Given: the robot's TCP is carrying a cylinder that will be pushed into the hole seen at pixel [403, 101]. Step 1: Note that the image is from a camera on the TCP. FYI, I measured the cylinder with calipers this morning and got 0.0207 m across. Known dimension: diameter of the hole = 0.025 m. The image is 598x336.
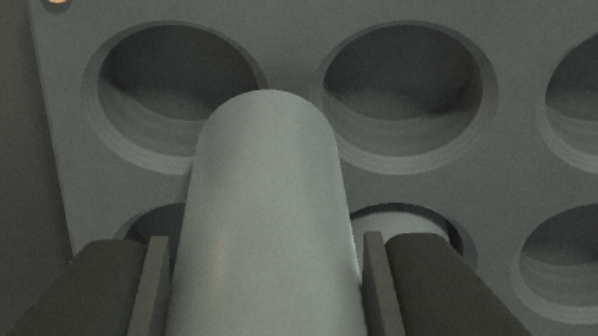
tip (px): (266, 154)
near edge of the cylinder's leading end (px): (261, 89)
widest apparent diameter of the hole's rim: 164 px
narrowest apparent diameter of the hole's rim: 132 px
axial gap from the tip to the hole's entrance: 7 mm
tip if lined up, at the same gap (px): (408, 131)
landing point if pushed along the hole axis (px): (269, 124)

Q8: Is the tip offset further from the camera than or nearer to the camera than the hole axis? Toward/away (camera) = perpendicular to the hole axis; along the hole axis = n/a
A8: further

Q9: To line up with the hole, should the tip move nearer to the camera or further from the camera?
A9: nearer

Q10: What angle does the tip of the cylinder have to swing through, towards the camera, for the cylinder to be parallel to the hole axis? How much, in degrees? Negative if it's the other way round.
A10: 10.9

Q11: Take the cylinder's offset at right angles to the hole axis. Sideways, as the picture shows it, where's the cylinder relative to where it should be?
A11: Too far left

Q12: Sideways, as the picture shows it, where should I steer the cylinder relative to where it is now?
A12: Further right

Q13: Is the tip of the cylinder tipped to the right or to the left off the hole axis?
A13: left

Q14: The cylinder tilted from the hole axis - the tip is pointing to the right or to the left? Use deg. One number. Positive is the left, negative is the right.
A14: 3.9
